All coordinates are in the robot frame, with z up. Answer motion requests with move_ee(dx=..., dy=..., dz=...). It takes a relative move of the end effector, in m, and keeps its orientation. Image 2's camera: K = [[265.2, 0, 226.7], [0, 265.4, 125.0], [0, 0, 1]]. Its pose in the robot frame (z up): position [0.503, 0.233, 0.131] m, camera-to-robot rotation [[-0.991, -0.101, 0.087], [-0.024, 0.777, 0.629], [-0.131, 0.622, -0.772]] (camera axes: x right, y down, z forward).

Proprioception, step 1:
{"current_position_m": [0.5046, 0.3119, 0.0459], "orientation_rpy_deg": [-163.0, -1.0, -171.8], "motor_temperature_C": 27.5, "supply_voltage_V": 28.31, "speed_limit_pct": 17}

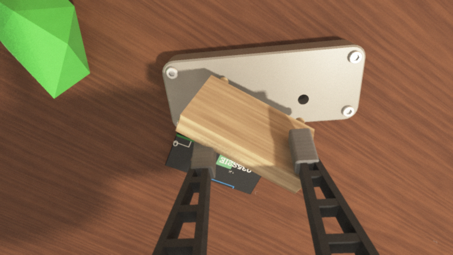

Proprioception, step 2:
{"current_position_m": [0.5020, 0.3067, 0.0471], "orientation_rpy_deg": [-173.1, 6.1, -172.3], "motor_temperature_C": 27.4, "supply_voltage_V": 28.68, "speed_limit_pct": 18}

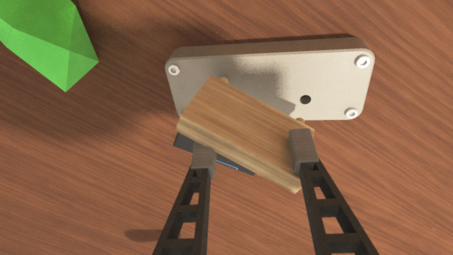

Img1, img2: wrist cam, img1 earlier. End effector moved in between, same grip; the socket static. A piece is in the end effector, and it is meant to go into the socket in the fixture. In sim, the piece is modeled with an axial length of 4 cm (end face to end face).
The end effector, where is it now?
[0.5020, 0.3067, 0.0471]
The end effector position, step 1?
[0.5046, 0.3119, 0.0459]
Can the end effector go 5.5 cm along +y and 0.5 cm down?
move_ee(dx=0.0000, dy=0.0550, dz=-0.0050)
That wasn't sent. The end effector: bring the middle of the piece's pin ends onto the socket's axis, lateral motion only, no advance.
move_ee(dx=-0.0007, dy=0.0033, dz=0.0000)
